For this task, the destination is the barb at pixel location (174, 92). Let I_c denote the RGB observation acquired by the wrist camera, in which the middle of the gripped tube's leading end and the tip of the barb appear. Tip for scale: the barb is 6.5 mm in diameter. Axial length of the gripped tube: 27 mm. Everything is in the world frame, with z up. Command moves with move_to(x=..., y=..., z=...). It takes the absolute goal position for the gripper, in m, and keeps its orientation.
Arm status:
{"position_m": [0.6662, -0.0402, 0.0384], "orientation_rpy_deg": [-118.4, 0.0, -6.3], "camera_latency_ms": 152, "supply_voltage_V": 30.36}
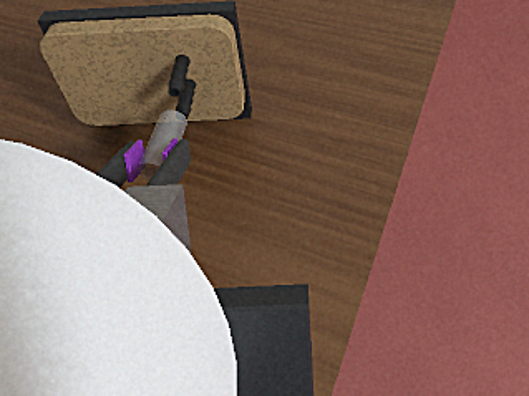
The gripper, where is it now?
[0.6662, -0.0402, 0.0384]
